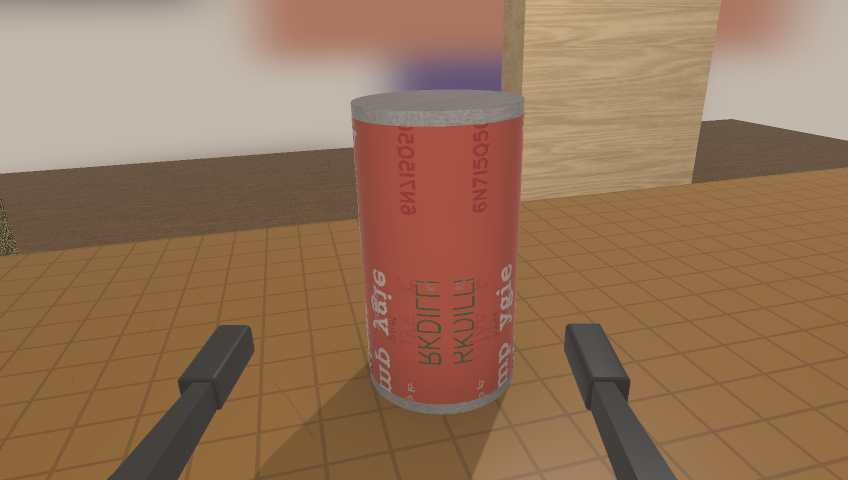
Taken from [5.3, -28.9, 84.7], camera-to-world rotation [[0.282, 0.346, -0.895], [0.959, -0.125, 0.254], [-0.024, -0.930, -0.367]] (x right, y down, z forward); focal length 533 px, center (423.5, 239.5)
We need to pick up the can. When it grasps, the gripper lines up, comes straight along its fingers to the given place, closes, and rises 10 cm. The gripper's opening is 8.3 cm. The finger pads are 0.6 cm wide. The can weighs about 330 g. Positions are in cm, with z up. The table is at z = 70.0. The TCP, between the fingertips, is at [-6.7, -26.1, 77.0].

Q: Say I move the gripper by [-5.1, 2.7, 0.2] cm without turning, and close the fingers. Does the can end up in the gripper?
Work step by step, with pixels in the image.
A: Open fingertips: [331, 250] and [559, 248]
Their height above the table: 7.2 cm
Way in: clear.
The fingers overlap it by 0.2 cm from their tips.
They only catch its edge, so the first finger pushes it aside.
Answer: No
